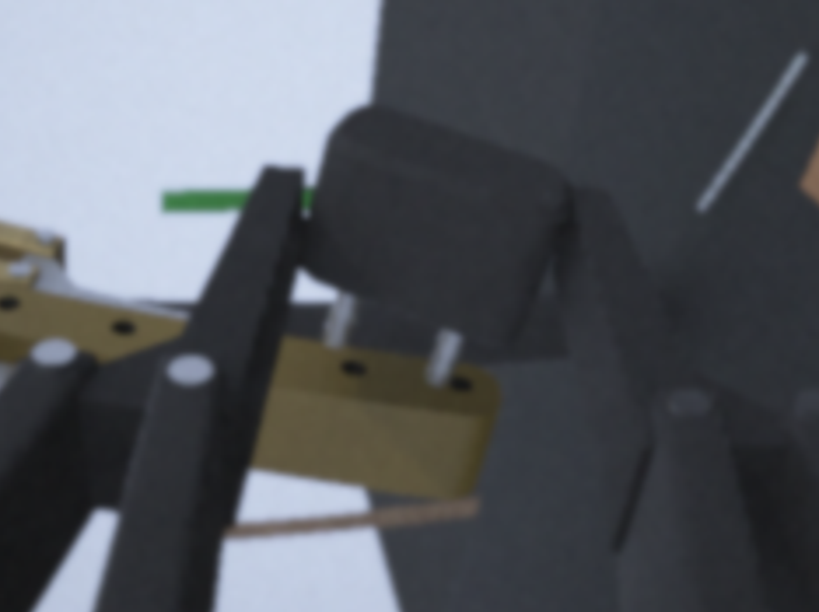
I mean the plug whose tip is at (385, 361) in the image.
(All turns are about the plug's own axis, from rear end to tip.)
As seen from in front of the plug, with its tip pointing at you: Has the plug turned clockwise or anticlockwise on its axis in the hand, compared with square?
Anticlockwise

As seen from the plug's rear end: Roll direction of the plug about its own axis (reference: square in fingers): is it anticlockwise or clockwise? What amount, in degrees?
Clockwise, 11 degrees

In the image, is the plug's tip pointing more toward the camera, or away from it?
Away

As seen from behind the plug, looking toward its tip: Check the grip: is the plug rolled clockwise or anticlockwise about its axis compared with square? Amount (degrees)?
Clockwise, 11 degrees

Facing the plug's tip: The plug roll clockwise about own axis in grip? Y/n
No
